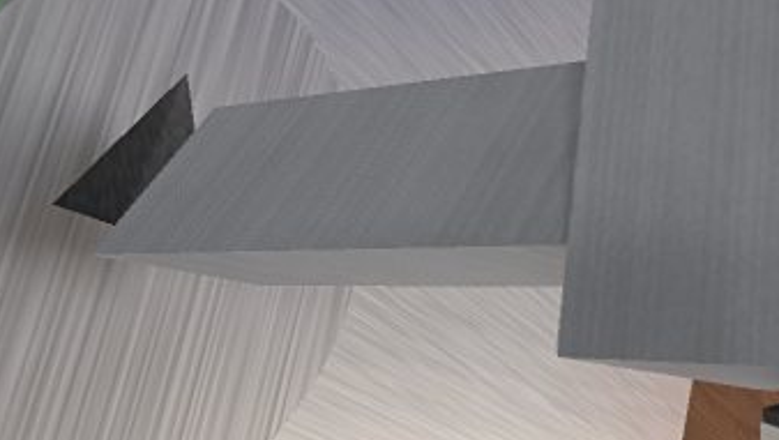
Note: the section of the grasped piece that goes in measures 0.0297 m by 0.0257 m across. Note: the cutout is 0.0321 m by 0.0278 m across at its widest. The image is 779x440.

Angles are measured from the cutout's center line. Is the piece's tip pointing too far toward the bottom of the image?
Yes

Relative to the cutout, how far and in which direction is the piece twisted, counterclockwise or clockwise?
It's twisted 5° counterclockwise.

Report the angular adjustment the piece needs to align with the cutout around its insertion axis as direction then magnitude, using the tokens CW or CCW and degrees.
CW 5

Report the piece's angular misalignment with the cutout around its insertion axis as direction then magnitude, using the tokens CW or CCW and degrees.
CCW 5

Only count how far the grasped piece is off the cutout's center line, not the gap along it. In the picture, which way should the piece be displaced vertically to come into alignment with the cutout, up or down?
Up

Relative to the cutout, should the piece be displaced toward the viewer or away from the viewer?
Away from the viewer

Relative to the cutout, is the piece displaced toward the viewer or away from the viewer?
Toward the viewer

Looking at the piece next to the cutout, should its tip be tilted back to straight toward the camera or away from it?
Its tip should be tilted back toward the camera.

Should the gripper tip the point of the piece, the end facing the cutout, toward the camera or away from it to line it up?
Toward the camera
